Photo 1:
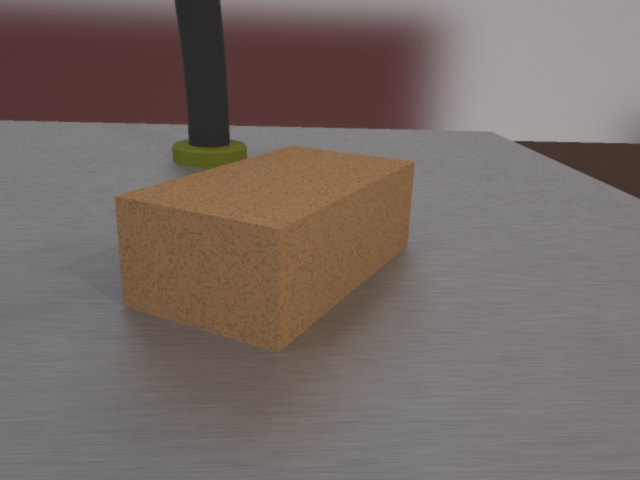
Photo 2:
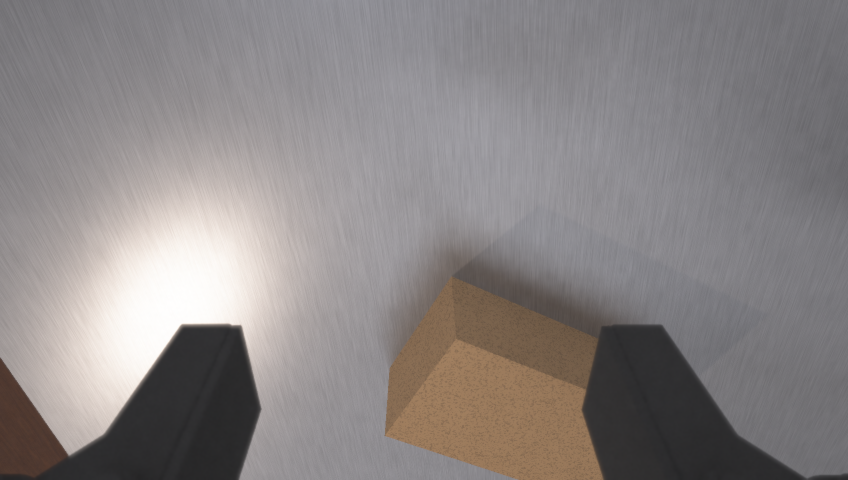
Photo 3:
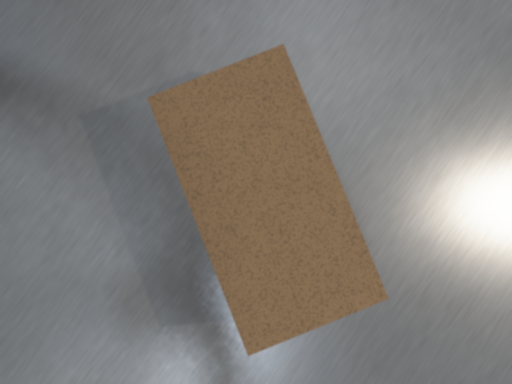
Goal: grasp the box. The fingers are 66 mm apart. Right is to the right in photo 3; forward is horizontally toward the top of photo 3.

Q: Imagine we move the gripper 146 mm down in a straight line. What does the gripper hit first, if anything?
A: Nothing
